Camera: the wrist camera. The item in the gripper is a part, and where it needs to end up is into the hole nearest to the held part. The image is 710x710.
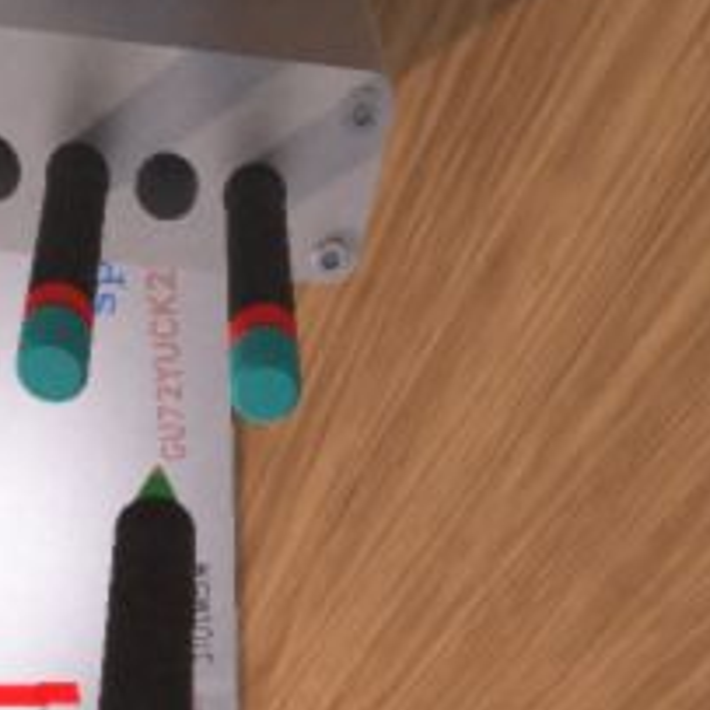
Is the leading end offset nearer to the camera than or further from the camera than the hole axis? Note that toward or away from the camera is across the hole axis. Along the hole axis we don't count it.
Further

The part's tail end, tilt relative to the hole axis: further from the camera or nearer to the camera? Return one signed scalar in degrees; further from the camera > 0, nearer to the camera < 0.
-6

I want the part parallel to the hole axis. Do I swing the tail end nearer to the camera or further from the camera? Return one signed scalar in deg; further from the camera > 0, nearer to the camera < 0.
6

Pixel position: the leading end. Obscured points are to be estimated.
(158, 468)

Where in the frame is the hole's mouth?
(166, 187)

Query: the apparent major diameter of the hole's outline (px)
69 px

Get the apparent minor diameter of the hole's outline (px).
64 px

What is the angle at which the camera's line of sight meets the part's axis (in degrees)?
32°

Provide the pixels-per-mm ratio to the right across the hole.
5.7

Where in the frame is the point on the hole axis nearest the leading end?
(157, 449)

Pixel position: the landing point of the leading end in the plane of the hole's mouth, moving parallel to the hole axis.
(167, 206)
